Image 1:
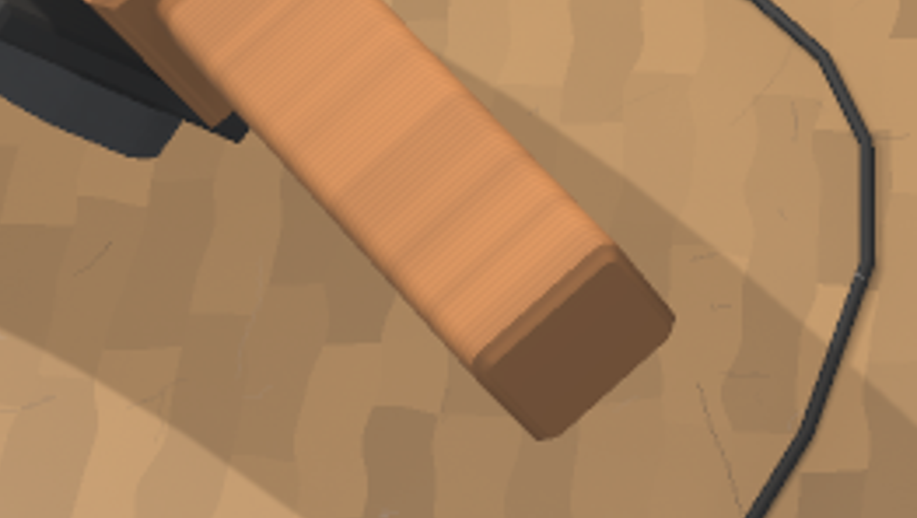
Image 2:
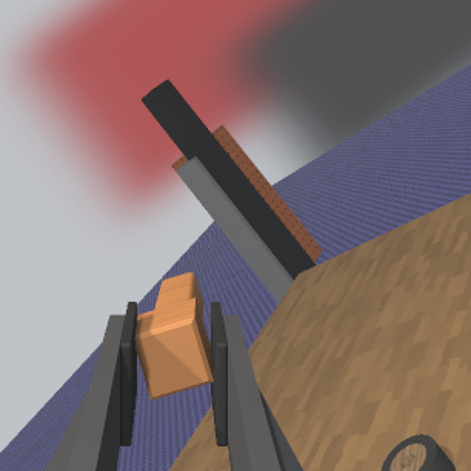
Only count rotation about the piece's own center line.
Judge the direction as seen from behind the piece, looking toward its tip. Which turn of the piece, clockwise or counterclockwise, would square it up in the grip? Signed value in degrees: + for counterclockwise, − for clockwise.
-17

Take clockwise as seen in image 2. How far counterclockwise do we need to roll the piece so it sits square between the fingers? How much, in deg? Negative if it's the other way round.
-17

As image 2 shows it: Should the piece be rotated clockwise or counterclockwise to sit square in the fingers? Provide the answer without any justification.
clockwise
